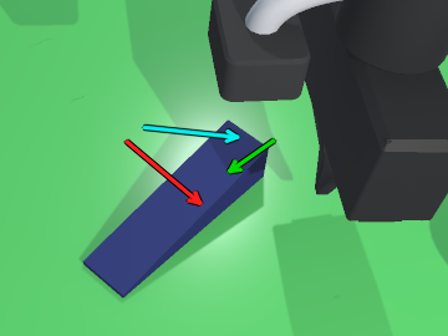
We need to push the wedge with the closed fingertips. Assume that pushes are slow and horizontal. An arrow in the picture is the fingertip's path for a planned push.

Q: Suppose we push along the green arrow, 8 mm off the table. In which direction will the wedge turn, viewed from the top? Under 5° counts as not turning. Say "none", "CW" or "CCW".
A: none
